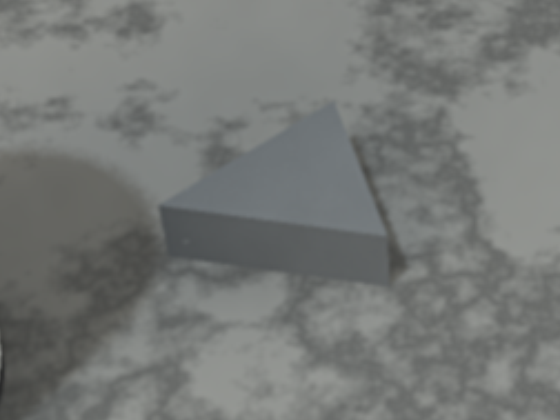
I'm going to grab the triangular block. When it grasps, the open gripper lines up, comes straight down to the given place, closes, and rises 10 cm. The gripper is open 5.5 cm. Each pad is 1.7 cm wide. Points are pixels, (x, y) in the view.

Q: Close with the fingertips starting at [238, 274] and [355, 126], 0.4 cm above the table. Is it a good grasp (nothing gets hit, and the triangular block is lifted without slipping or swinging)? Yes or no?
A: Yes
